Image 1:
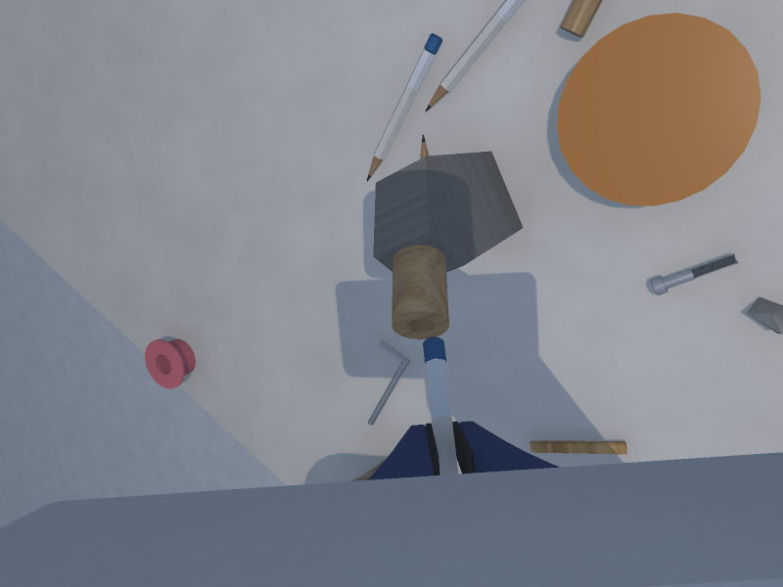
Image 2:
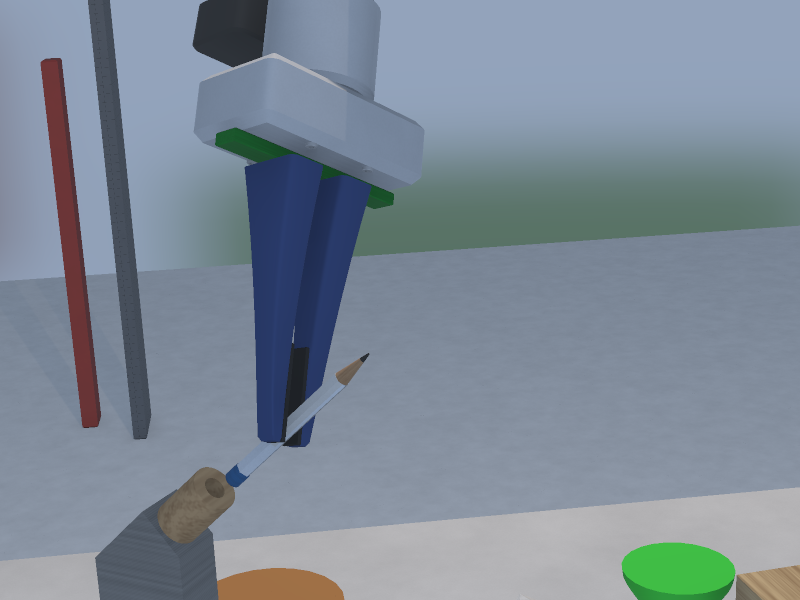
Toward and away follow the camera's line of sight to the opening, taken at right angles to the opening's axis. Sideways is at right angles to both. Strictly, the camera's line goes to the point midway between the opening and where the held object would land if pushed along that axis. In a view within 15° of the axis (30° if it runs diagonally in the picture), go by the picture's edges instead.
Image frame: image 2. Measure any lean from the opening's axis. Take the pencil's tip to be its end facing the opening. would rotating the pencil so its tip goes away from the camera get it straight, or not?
yes
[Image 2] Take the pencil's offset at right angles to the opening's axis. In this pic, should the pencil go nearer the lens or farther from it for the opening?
Nearer
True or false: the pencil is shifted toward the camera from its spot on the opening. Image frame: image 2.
False
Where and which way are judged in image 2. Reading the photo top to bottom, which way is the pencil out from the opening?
Toward the bottom
